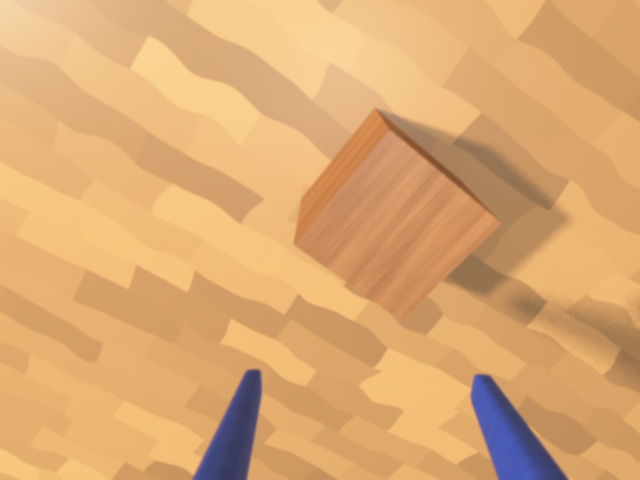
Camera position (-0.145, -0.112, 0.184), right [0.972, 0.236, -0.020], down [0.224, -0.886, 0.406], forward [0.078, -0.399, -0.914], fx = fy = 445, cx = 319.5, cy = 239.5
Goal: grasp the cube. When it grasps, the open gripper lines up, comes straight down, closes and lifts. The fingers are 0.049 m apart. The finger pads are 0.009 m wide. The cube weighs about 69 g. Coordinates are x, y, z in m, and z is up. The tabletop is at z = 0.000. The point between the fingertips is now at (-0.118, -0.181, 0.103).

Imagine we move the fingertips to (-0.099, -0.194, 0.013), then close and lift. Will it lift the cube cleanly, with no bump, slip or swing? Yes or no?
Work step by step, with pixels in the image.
Open fingertips: (328, 270) and (441, 272)
Their height above the table: 0.013 m
Way in: clear.
The fingers overlap it by 0.036 m from their tips.
They meet a corner or a slope.
That's too steep for friction to hold.
Answer: No

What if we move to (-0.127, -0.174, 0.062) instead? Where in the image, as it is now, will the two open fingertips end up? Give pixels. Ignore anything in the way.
(255, 267) and (414, 270)
